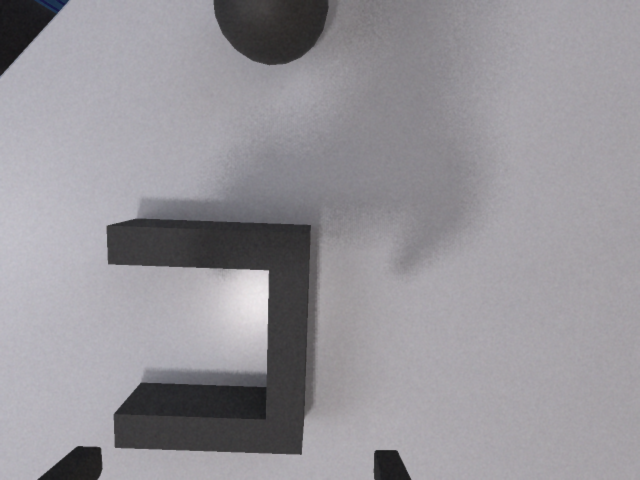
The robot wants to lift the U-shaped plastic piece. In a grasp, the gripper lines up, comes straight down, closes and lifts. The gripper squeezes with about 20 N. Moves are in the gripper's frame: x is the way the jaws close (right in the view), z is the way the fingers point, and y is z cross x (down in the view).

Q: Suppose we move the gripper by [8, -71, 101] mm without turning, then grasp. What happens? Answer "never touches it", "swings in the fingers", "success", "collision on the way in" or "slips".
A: never touches it

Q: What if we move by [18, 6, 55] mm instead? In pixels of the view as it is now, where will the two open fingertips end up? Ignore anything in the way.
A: [208, 389] and [400, 392]

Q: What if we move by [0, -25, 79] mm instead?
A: [181, 302] and [355, 304]
